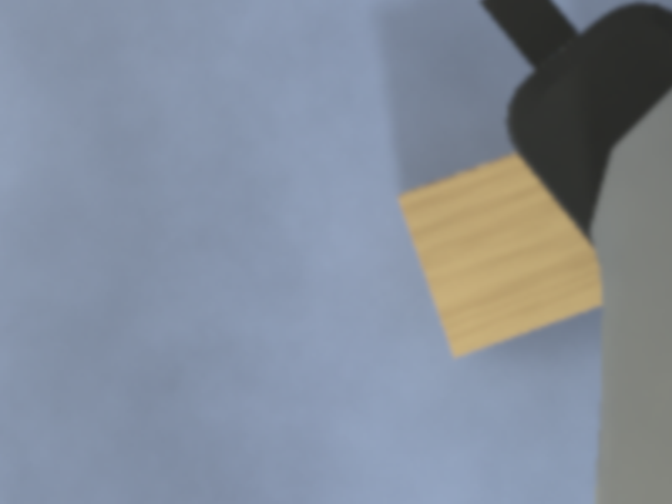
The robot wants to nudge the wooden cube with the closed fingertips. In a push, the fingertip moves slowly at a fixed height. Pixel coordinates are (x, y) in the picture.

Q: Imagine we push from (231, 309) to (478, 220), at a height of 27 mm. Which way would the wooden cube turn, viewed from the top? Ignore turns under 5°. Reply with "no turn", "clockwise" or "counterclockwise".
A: clockwise
